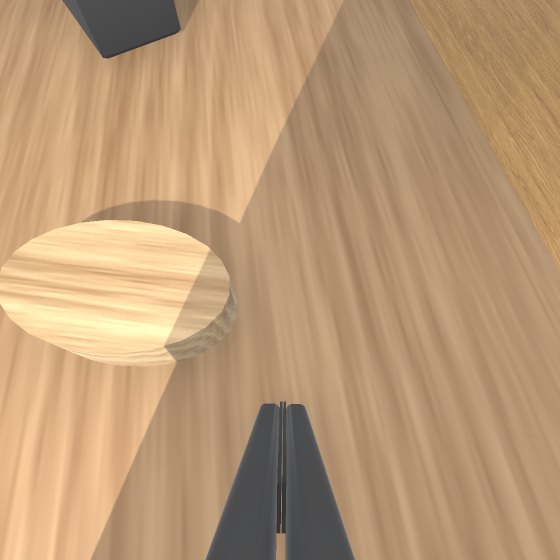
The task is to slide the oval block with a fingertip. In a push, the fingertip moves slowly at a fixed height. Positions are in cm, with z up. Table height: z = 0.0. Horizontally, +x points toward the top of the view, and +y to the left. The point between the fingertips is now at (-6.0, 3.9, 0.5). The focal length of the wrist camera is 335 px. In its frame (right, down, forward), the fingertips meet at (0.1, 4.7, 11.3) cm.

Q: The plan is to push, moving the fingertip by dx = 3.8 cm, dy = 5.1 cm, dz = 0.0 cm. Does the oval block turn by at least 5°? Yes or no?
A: No

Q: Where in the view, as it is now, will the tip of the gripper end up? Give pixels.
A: (151, 313)

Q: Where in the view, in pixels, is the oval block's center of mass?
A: (126, 292)
